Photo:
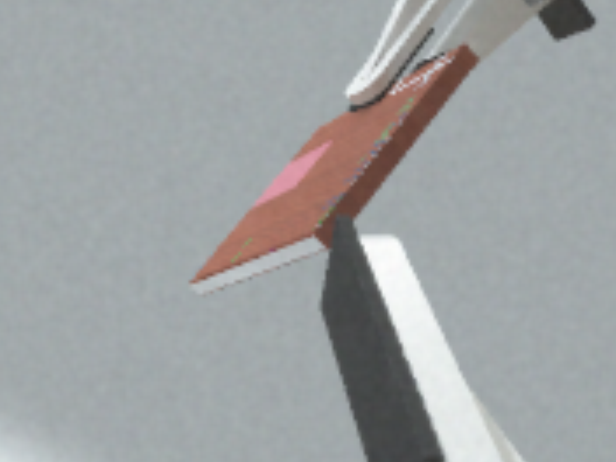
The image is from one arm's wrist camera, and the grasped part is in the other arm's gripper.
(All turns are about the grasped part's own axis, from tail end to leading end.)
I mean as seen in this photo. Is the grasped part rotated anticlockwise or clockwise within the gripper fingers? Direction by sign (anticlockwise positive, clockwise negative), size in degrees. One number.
+9

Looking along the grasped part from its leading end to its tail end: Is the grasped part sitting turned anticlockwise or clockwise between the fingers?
Anticlockwise

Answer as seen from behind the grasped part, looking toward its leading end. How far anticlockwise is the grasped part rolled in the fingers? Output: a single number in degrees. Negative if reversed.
-9
